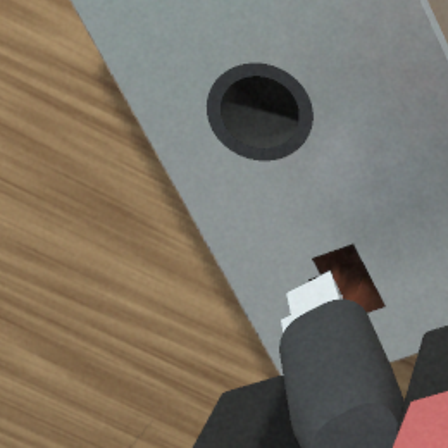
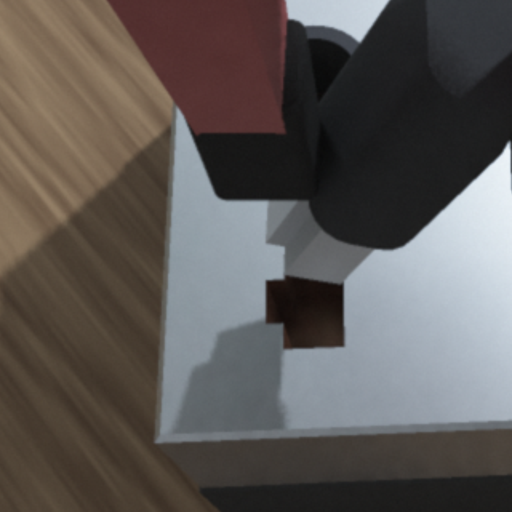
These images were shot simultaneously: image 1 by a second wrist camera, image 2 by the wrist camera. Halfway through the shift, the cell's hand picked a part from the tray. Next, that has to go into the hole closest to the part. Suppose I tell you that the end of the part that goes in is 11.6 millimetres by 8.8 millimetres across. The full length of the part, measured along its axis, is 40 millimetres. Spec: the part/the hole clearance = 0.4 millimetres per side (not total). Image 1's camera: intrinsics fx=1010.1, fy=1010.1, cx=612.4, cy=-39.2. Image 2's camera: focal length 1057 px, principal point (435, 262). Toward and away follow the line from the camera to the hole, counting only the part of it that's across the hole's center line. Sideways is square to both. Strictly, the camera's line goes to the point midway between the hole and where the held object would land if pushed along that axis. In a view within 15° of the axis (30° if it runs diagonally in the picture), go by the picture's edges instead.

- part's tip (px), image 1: (323, 314)
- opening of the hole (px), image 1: (349, 282)
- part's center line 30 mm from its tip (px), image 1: (352, 417)
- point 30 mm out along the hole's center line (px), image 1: (291, 414)
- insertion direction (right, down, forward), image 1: [0.00, -0.27, 0.96]
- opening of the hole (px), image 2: (313, 300)
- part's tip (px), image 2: (313, 232)
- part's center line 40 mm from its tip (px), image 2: (479, 36)
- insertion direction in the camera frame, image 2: [-0.02, 0.37, 0.93]
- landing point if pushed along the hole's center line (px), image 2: (322, 275)
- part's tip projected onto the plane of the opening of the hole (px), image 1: (346, 264)

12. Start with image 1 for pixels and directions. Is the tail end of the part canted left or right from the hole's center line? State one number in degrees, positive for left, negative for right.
-16

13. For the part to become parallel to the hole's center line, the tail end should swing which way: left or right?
left

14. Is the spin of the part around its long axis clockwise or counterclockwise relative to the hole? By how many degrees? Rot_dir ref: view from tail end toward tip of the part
clockwise, 2°

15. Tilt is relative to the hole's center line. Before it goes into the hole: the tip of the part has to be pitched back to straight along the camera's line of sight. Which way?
Toward the lens

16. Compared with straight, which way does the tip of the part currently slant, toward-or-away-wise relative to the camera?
Away from the camera

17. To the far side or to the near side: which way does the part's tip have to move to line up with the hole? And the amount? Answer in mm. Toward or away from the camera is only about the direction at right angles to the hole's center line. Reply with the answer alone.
far side, 3.0 mm

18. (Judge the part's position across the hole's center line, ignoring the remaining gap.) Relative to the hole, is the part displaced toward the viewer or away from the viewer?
Toward the viewer
